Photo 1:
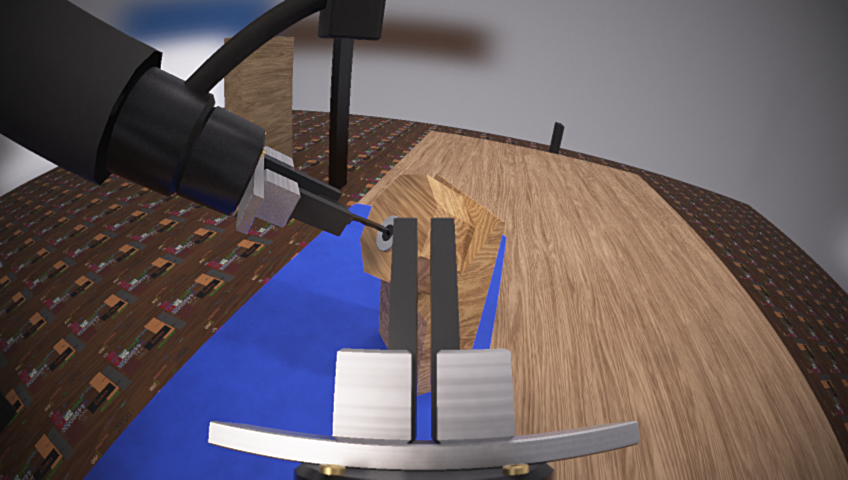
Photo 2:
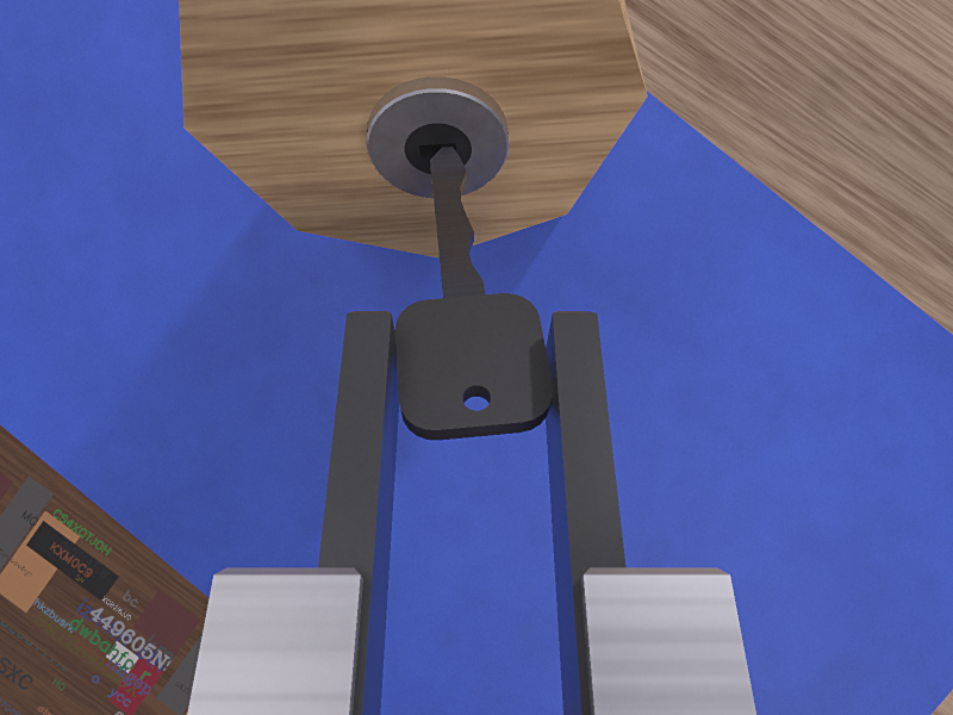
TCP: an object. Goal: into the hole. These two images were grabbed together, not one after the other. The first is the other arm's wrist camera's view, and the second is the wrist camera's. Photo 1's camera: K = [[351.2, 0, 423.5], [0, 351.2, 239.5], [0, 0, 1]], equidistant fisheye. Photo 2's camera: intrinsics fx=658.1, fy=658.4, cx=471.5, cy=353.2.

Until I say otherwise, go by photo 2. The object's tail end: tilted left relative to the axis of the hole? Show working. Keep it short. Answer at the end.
Leading end at (447, 152)
50 mm back along its center line: (475, 396)
If it were straight, that would be at (450, 399)
The difference has a component of 24.9 px right
At about 6.9 px/mm, that's 24.9 / 6.9 = 3.6 mm
Its tail end leans asin(3.6 / 50) = 4° that way, so its leading end points left
Final answer: No
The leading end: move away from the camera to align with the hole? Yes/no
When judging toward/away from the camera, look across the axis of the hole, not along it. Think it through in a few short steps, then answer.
Photo 2: leading end at (447, 152), hole at (438, 150)
Photo 1: leading end at (387, 230), hole at (387, 232)
Let g be the gap along the axis, d the offset away from photo 2's camera, and s the offset to the right in photo 2
s ≈ 1.7 mm
In photo 2 it looks 0.4 mm out along the axis: 0.68 g + 0.73 d - 0.01 s = 0.4
In photo 1 it looks -1.0 mm across the axis (down is positive): 0.93 d + 0.37 s = -1.0
Solving: g = 2.5 mm, d = -1.8 mm
Final answer: Yes
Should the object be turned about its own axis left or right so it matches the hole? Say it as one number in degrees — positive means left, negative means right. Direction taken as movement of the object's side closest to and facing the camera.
3
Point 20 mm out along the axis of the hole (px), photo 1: (364, 222)
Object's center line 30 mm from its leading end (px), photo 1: (352, 216)
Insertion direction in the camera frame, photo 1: [0.71, 0.32, 0.63]
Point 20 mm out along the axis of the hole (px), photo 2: (438, 233)
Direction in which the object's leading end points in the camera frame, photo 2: [-0.10, -0.86, 0.50]
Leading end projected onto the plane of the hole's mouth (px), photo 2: (447, 142)
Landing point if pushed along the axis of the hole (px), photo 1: (389, 232)
